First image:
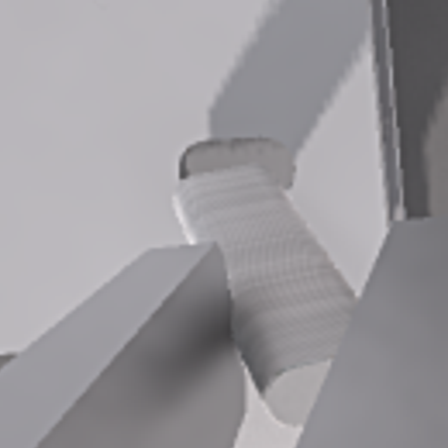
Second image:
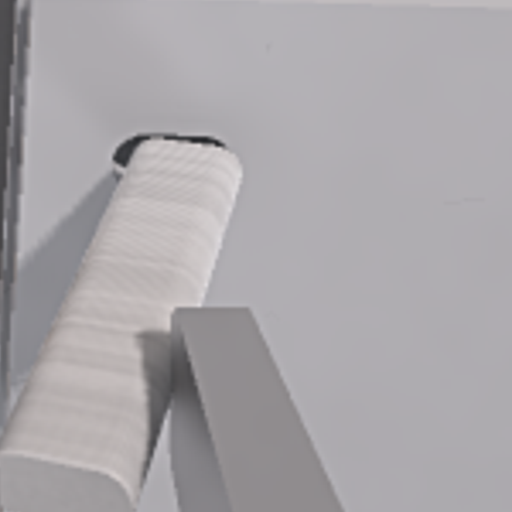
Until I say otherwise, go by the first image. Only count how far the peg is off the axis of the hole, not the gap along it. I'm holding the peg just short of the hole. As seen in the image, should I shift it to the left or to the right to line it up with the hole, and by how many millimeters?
To the right, 0.8 mm

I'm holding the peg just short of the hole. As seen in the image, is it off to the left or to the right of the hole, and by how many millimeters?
To the left, 0.8 mm

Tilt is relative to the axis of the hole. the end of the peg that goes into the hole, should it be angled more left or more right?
right

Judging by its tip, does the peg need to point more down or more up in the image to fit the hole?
down

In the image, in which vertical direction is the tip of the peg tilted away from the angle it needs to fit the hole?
Up

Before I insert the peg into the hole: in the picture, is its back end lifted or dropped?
Dropped

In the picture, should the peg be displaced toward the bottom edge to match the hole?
No

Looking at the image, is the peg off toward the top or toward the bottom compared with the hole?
It's off toward the bottom of the image.

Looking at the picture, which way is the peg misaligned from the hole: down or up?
Down

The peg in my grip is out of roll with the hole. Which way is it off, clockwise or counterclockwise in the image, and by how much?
Counterclockwise, by 3°.

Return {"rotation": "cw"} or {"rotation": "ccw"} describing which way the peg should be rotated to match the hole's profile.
{"rotation": "cw"}
